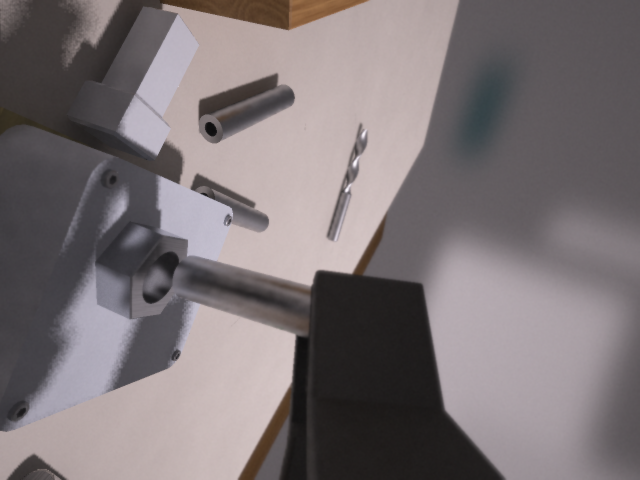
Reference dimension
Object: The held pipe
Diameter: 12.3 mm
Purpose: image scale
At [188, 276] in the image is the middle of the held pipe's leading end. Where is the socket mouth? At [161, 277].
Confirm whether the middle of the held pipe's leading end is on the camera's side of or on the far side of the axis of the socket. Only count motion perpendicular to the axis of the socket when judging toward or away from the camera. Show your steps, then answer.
Leading end at [188, 276], socket at [161, 277]
Gap along the axis ≈ 6.4 mm
Pushed straight in, it lands at [169, 268]
Its miss has a component of 2.6 px away from the camera
Scale that way ≈ 1.78 px/mm
Offset = 2.6 / 1.78 = 1.5 mm
Answer: far side
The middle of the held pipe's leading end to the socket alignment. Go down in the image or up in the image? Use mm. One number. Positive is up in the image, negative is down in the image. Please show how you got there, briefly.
Leading end at [188, 276], socket at [161, 277]
Gap along the axis ≈ 6.4 mm
Pushed straight in, it lands at [169, 268]
Its miss has a component of 11.2 px up in the image
Scale that way ≈ 3.64 px/mm
Offset = 11.2 / 3.64 = 3.1 mm
Answer: -3.1
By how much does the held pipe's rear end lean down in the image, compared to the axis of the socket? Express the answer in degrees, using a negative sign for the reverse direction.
-5
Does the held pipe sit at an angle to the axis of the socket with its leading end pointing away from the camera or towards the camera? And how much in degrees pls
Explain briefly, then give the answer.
If it were straight, the held pipe would be seen about 64° from end-on
It's seen about 51° from end-on
Its rear end leans 64 - 51 = 13° towards the camera, so its leading end points away from the camera
Answer: 13 degrees away
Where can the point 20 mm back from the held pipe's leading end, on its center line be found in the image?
[247, 293]
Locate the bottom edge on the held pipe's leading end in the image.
[180, 297]
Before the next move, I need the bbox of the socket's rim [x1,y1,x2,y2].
[142, 251, 179, 303]
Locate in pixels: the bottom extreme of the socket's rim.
[148, 303]
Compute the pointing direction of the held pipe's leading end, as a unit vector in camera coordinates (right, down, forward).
[-0.90, -0.19, 0.39]
